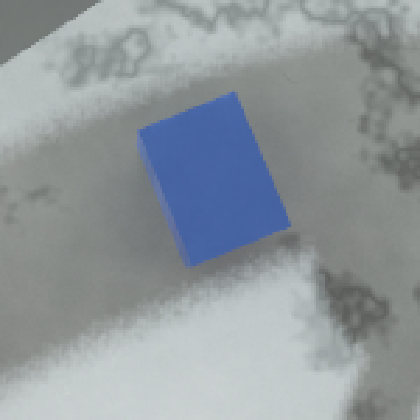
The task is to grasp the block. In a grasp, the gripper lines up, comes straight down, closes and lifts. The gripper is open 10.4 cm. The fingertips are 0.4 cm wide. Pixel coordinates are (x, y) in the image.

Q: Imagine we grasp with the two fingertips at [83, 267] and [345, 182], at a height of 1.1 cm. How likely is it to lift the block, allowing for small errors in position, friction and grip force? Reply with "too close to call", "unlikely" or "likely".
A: likely
